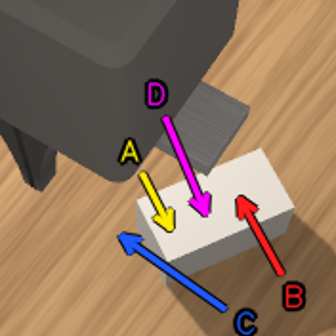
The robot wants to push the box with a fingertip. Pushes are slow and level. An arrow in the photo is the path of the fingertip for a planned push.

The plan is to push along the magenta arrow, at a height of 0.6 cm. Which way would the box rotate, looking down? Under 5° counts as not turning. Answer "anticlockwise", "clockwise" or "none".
none

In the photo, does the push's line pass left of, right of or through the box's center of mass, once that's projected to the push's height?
Through it

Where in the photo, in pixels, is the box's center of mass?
[213, 217]

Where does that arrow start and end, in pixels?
From [165, 118] to [205, 212]
